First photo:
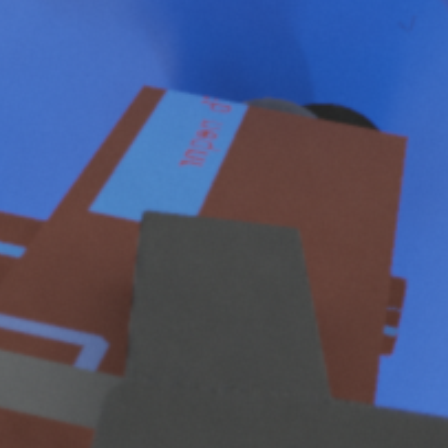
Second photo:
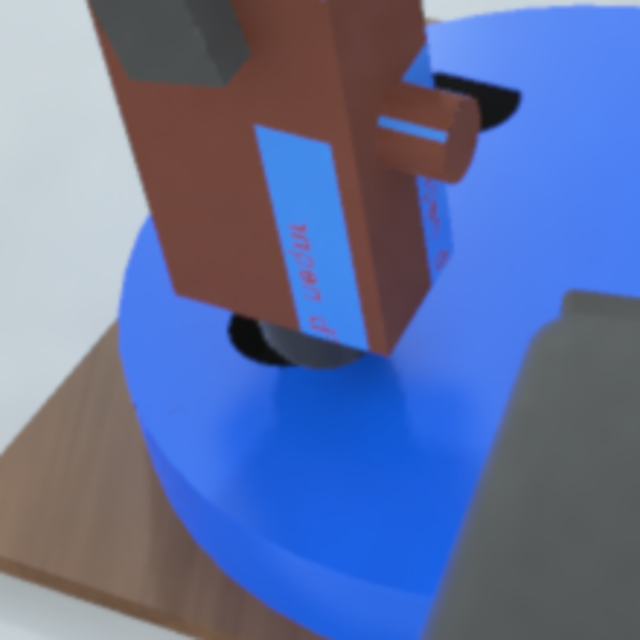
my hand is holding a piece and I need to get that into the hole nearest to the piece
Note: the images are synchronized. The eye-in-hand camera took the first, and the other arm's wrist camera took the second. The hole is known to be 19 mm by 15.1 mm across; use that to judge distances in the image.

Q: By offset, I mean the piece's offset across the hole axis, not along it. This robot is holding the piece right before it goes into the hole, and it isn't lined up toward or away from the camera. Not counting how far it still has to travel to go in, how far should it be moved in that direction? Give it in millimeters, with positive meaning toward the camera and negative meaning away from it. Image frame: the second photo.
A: -5.2 mm
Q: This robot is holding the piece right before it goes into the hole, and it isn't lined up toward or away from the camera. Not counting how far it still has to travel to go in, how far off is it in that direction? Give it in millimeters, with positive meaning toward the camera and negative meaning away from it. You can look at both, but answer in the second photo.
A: +5.2 mm
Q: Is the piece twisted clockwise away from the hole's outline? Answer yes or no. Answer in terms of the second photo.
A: No
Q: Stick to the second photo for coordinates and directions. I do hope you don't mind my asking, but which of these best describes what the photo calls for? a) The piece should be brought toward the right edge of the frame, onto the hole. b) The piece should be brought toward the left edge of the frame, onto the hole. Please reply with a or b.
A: b
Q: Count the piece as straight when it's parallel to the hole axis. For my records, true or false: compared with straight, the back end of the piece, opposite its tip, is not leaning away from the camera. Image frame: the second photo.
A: True
